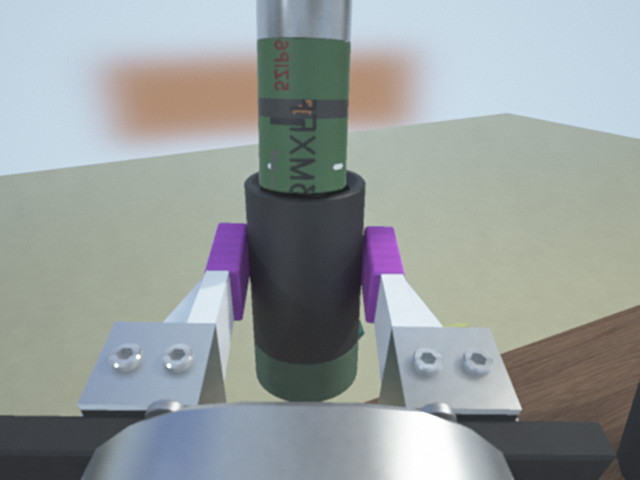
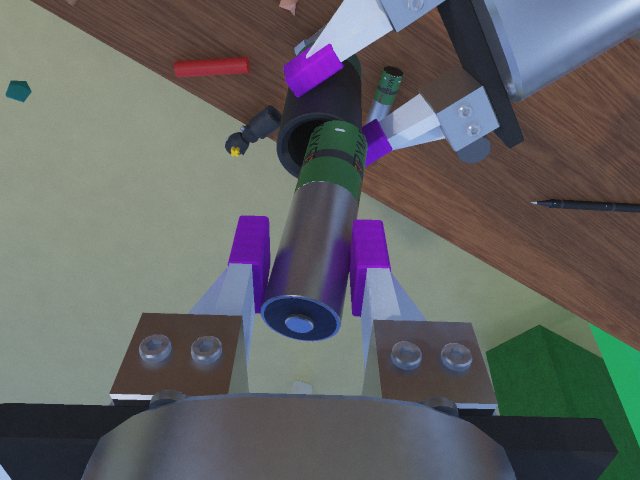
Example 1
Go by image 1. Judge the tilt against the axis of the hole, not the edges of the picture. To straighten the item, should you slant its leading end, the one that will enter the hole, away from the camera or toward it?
away
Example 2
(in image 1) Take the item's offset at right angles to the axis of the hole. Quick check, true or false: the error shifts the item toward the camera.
True
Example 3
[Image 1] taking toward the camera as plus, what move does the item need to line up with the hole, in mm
-7.1 mm
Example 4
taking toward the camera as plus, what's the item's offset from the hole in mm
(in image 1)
+7.1 mm
